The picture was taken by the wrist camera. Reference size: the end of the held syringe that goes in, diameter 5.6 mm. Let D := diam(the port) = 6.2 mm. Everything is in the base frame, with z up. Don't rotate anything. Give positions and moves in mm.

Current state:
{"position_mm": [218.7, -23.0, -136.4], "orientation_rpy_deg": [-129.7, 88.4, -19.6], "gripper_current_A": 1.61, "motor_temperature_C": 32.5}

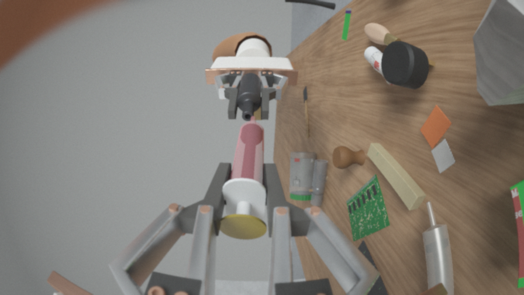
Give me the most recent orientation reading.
[-129.7, 88.4, -19.6]
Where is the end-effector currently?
[218.7, -23.0, -136.4]
